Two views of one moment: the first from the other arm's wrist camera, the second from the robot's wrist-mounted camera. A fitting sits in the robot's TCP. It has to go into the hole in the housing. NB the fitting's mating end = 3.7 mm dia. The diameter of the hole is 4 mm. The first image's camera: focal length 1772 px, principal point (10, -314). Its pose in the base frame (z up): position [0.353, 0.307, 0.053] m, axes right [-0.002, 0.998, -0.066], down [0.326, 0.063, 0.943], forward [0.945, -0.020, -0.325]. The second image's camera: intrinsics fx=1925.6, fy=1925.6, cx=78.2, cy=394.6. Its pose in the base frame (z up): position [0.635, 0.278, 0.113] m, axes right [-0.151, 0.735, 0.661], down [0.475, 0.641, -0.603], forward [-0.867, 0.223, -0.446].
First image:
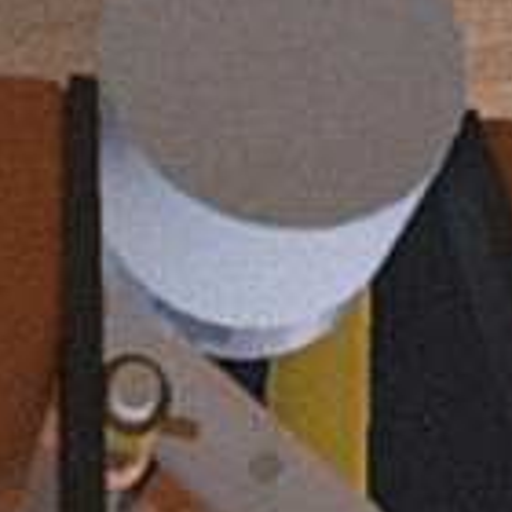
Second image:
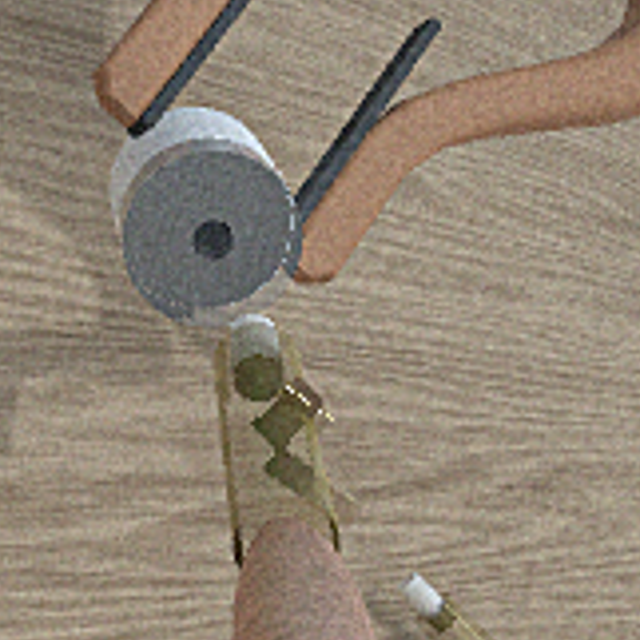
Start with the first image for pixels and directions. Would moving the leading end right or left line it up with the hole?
Right
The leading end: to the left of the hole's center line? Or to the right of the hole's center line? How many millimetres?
Left, 2.7 mm
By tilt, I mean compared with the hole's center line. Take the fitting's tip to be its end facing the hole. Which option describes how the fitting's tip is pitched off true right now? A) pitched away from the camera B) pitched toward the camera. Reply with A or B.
B
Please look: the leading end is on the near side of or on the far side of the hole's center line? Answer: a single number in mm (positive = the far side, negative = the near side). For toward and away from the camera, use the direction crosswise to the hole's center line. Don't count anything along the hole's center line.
-2.1
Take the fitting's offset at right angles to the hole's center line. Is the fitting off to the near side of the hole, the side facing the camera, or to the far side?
near
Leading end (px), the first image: (136, 386)
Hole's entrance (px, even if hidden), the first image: (232, 203)
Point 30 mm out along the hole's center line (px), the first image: (189, 331)
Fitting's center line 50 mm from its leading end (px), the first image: (111, 449)
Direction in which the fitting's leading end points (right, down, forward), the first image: [-0.01, -0.48, -0.88]
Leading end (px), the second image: (251, 336)
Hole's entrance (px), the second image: (212, 240)
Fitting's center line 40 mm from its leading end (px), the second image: (293, 587)
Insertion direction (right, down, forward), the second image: [-0.04, -0.32, 0.95]
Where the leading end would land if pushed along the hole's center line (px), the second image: (198, 209)
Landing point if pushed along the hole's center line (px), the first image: (178, 221)
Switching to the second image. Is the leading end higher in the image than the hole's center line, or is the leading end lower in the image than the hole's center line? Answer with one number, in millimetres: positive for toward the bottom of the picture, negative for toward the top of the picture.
-3.1
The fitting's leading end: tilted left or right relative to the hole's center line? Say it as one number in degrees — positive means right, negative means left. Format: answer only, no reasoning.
3.4
